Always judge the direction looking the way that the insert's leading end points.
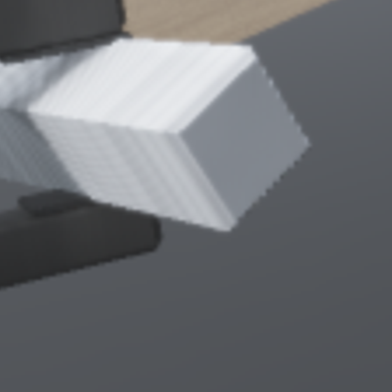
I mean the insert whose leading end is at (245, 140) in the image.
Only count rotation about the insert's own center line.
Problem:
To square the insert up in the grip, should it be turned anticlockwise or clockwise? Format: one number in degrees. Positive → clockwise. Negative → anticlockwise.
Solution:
-26
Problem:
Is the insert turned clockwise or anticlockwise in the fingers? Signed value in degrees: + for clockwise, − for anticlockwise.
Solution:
26
